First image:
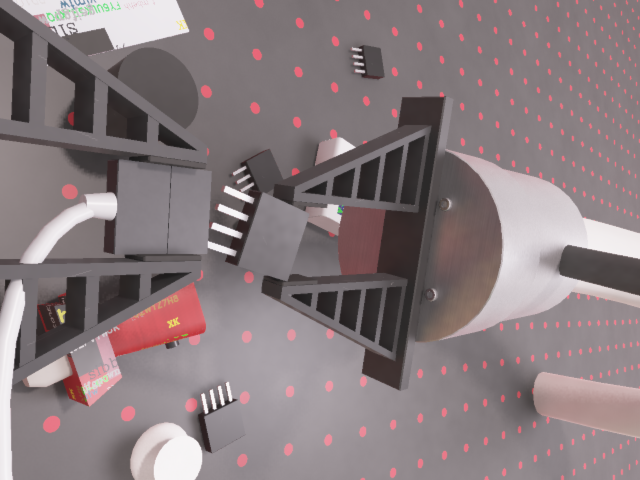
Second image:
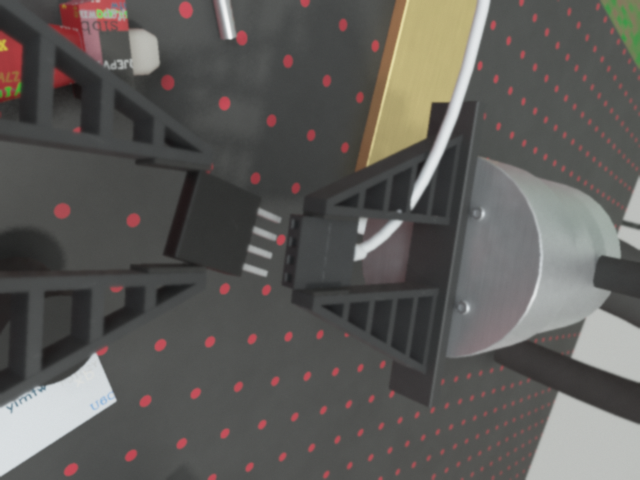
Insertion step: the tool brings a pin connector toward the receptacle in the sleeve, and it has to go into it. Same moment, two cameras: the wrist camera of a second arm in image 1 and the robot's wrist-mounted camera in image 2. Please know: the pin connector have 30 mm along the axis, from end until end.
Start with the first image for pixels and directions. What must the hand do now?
Tilt the pin connector's rear end 14.9° toward the top of the picture, pivoting on its tip. Twist it 5.9° clockwise, as seen from its rear end. Move the pin connector 0.8 mm toward the top of the picture and 2.6 mm to the near side. Then push it straight in.
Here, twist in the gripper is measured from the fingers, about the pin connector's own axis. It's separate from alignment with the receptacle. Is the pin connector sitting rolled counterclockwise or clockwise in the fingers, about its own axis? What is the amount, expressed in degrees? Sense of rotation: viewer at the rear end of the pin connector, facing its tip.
clockwise, 0.1°
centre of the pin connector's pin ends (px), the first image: (214, 215)
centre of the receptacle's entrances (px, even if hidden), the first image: (203, 212)
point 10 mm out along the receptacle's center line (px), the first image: (235, 214)
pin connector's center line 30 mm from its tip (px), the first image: (292, 245)
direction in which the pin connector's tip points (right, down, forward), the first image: [-0.65, -0.27, -0.71]
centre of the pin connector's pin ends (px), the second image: (272, 246)
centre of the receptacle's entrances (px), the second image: (291, 251)
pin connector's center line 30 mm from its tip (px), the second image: (181, 212)
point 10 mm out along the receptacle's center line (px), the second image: (263, 251)
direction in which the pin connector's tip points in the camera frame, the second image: [0.64, 0.28, 0.72]
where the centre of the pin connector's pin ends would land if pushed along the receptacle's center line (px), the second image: (286, 247)
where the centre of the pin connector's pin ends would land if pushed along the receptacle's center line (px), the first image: (197, 214)
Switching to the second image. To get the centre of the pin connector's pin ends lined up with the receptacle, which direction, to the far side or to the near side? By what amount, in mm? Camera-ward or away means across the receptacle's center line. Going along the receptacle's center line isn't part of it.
near side, 2.5 mm
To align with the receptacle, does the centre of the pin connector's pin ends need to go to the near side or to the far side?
near side
